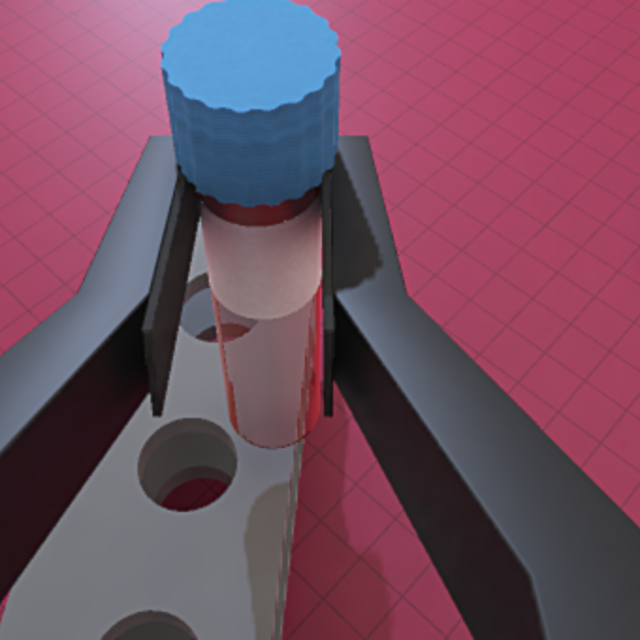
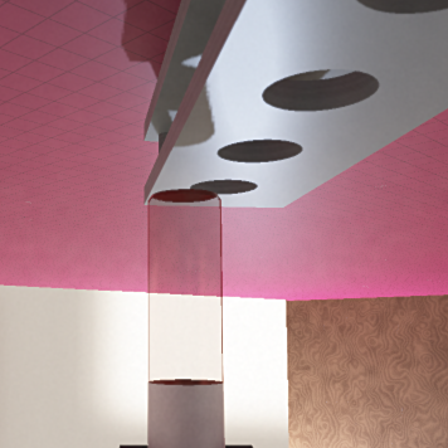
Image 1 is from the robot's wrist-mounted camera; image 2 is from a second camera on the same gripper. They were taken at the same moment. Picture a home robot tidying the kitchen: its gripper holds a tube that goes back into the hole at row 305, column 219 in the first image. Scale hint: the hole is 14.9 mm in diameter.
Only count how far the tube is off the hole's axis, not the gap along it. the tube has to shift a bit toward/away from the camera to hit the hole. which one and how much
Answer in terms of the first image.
away, 24.4 mm
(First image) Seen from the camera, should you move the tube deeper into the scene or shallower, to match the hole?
Deeper
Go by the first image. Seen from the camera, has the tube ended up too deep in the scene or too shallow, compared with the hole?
Too shallow
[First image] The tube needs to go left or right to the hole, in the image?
Left
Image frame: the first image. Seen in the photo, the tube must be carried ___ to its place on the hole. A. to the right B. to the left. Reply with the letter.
B
